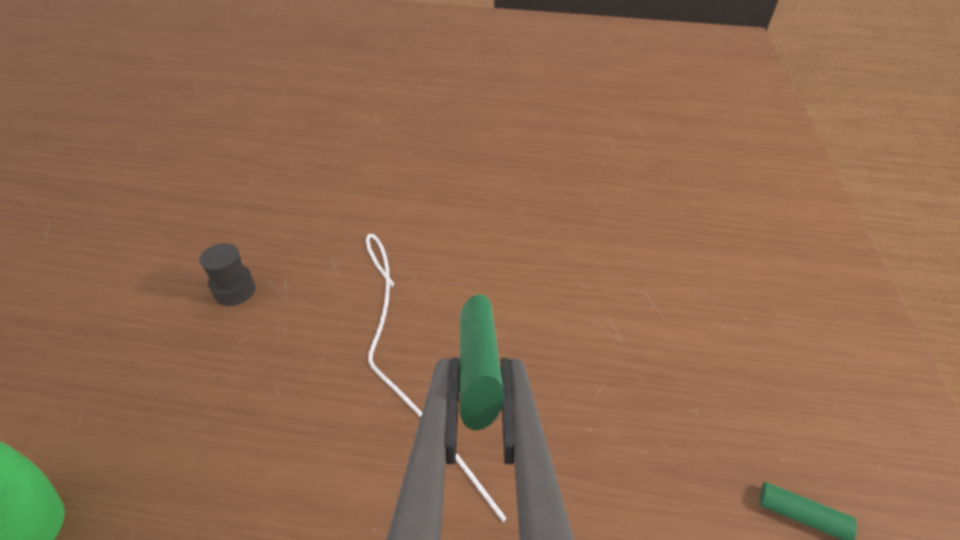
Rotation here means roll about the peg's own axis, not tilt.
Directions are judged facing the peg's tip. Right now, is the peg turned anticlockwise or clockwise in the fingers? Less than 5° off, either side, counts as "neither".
Anticlockwise
